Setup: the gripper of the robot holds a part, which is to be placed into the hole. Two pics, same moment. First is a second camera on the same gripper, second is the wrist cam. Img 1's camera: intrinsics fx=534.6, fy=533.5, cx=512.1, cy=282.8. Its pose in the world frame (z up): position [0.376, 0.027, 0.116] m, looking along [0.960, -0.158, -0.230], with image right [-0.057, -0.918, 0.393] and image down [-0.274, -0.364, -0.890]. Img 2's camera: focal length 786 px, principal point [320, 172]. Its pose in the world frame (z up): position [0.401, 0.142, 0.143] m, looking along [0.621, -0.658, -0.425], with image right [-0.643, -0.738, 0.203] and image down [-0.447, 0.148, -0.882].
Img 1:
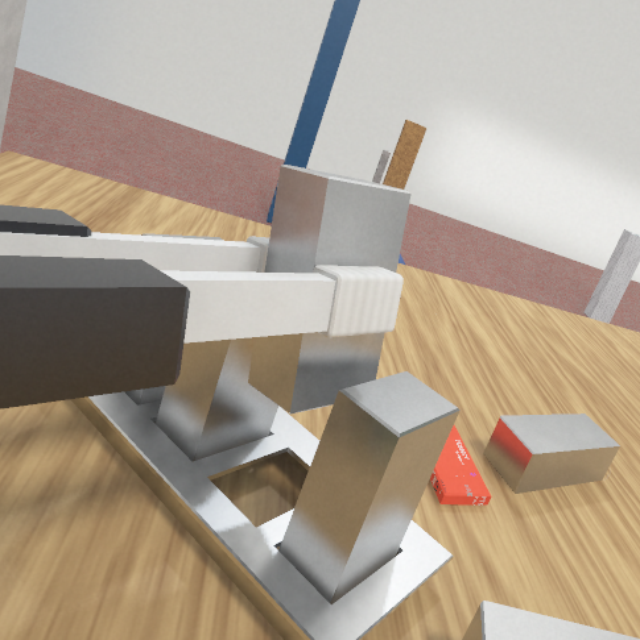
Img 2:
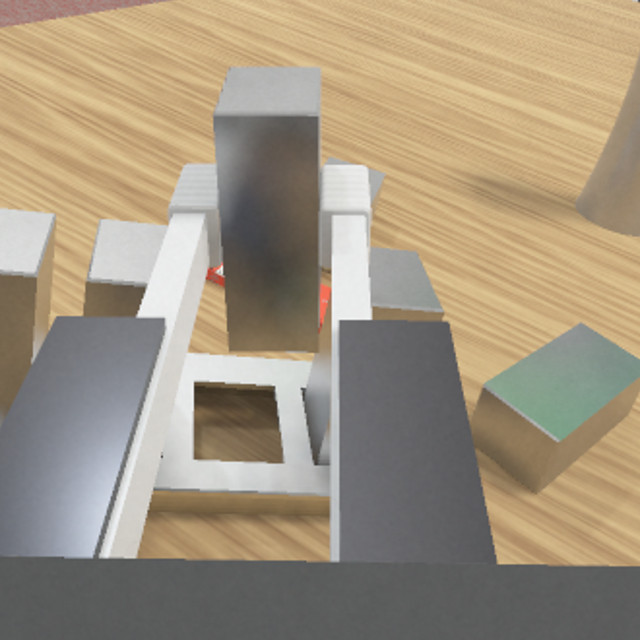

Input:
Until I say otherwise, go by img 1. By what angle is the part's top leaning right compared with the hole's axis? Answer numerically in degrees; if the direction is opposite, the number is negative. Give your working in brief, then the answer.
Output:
Bottom at [312, 391]
50 mm back along its center line: [345, 192]
If it were straight, that would be at [379, 205]
The difference has a component of 36.9 px left
At about 4.55 px/mm, that's 36.9 / 4.55 = 8.1 mm
Its top leans asin(8.1 / 50) = 9° that way, so its bottom points right
Final answer: -9

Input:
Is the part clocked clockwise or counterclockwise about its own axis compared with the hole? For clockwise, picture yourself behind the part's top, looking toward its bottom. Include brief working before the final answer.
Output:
Across its bottom, its midline runs from [269, 399] to [348, 384]
Matched to the hole, that would run from [274, 401] to [344, 382]
So it's rolled about 9° clockwise
Final answer: clockwise

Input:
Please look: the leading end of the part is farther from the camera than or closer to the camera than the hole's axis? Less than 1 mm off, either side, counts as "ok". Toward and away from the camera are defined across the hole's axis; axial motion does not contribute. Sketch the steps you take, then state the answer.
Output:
Img 1: bottom at [312, 391], hole at [274, 483]
Img 2: bottom at [277, 318], hole at [237, 420]
Let g be the gap along the axis, d the offset away from img 1's camera, and s the offset to the right in img 1
s ≈ 1.1 mm
In img 1 it looks 22.1 mm out along the axis: 0.77 g + 0.64 d = 22.1
In img 2 it looks 4.0 mm across the axis (right is positive): -0.78 d + 0.63 s = 4.0
Solving: g = 32.2 mm, d = -4.2 mm
Final answer: closer

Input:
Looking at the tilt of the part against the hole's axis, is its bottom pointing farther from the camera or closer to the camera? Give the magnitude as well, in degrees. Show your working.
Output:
If it were straight, the part would be seen about 59° from end-on
It's seen about 67° from end-on
Its top leans 67 - 59 = 8° farther from the camera, so its bottom points closer to the camera
Final answer: closer, 8°
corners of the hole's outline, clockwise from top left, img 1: [206, 477], [288, 446], [334, 488], [256, 527]
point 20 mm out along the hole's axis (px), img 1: [296, 421]
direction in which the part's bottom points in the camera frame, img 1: [-0.22, 0.96, 0.16]
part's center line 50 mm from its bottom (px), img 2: [271, 104]
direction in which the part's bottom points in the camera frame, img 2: [0.00, 0.88, 0.47]
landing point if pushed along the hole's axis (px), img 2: [252, 428]
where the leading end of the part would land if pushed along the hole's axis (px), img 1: [274, 494]

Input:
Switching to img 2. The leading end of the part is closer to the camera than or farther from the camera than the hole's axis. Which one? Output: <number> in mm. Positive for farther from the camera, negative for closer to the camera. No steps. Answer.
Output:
-1.7

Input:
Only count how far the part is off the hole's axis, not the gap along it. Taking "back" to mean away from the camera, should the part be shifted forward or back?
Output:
back
